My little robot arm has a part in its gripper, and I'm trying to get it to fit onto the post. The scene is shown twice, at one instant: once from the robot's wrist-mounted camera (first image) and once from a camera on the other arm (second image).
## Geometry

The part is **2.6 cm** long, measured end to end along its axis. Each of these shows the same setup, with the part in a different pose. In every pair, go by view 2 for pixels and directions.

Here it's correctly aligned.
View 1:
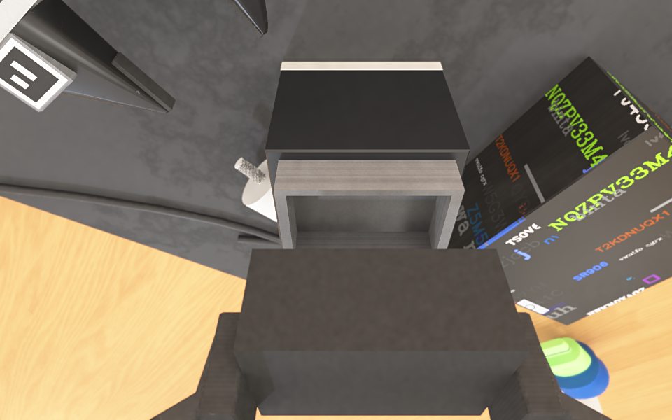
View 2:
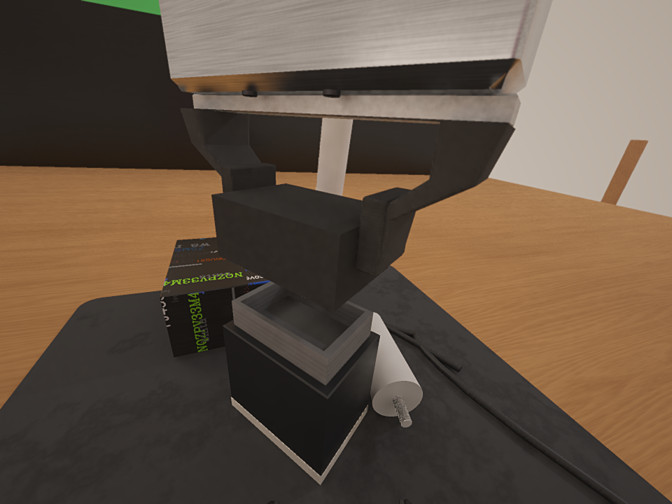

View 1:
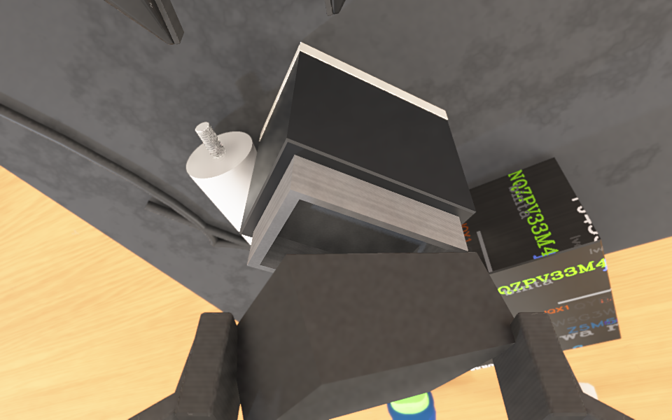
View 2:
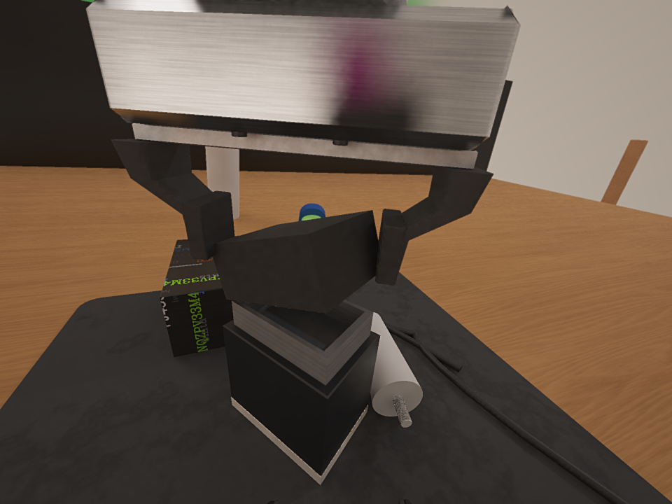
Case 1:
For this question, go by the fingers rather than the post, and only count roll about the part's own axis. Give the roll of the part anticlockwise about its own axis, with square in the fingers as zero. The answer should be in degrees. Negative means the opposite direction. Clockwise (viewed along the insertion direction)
-29
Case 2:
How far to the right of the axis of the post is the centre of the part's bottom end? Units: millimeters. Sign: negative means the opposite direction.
0
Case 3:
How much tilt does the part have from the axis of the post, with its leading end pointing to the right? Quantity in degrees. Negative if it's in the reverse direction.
15
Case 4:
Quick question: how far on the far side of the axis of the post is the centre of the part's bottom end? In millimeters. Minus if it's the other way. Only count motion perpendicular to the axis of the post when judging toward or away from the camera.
0
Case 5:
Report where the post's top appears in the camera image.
x=302, y=306
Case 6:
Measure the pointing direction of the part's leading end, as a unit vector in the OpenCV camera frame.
[0.21, 0.95, 0.21]

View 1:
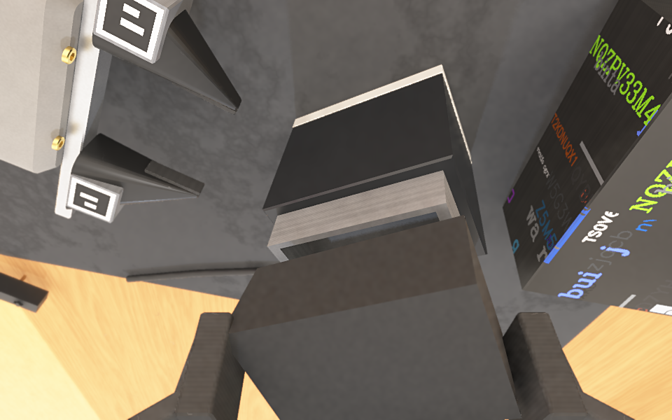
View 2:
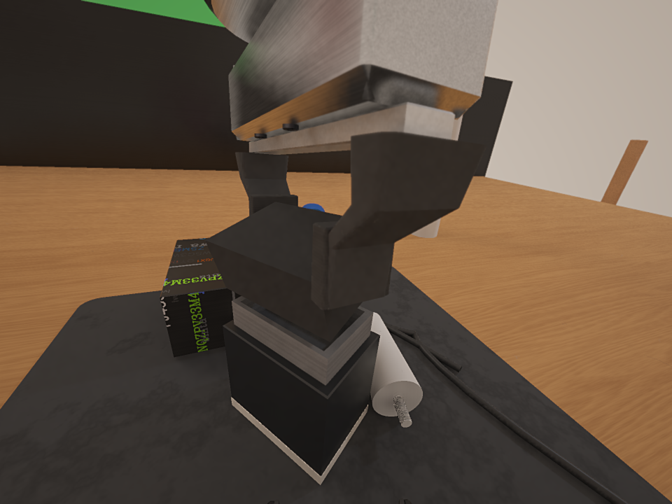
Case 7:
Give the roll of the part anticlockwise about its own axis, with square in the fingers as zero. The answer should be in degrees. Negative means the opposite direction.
23
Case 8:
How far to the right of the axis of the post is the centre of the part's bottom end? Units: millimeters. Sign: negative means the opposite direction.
0
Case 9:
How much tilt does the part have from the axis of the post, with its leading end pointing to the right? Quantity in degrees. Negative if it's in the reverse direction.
11
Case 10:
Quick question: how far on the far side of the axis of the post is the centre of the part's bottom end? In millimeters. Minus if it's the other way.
2
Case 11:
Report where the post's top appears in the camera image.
x=302, y=306
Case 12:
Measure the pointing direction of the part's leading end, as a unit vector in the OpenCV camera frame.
[0.11, 0.83, 0.55]

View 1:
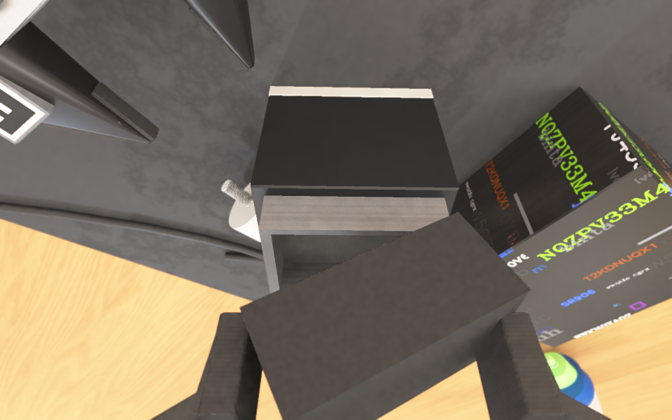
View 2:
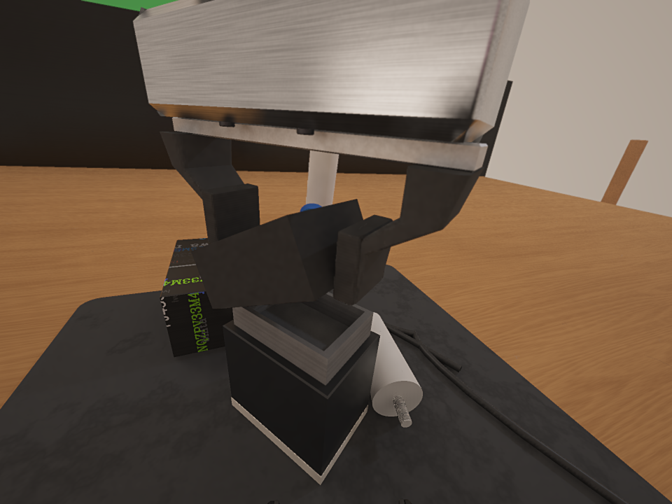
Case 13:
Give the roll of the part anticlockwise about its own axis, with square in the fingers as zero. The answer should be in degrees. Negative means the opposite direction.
-1
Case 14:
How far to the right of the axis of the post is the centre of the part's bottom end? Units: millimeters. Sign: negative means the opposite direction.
-5
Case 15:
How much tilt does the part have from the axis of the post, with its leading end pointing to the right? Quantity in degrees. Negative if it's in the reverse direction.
19
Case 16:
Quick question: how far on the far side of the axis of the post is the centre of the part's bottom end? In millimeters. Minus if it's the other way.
-5
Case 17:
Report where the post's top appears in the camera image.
x=302, y=306
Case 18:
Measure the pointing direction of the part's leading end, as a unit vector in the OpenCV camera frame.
[0.30, 0.95, 0.12]

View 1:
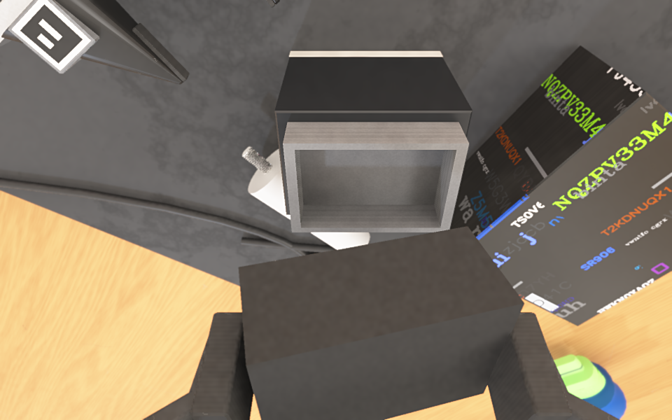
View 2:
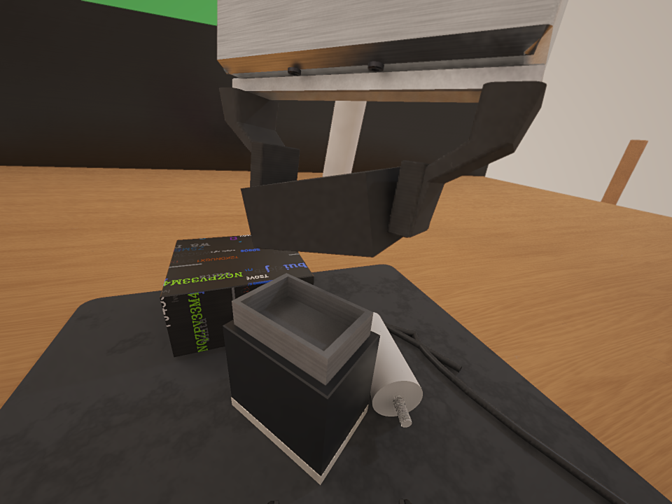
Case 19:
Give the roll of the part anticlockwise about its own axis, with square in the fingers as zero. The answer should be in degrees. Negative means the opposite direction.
0
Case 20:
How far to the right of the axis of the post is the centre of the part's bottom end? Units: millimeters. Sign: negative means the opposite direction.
13
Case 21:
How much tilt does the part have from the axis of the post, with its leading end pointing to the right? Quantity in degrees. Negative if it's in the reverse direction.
11
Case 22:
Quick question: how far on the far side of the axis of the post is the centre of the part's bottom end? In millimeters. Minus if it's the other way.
7
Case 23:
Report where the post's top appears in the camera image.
x=302, y=306
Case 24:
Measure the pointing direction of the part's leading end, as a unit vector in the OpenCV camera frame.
[0.13, 0.95, 0.28]

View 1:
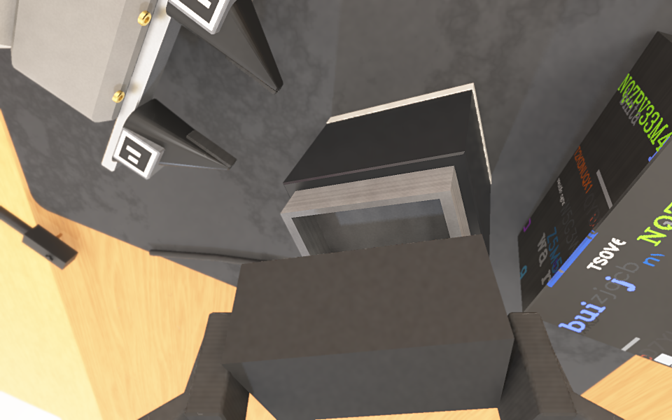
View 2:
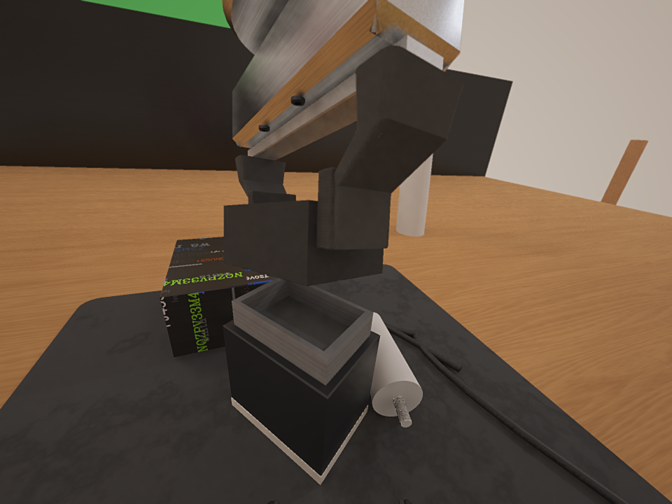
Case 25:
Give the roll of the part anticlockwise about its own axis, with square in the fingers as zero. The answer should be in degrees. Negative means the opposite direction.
11
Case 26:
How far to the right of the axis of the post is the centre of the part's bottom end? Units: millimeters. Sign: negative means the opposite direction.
-2
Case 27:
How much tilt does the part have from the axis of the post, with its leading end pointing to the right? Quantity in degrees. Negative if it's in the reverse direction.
0
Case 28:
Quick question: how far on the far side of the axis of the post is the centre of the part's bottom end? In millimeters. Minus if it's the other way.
2
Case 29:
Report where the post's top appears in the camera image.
x=302, y=306
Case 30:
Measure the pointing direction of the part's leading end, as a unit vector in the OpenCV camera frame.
[-0.04, 0.99, 0.10]
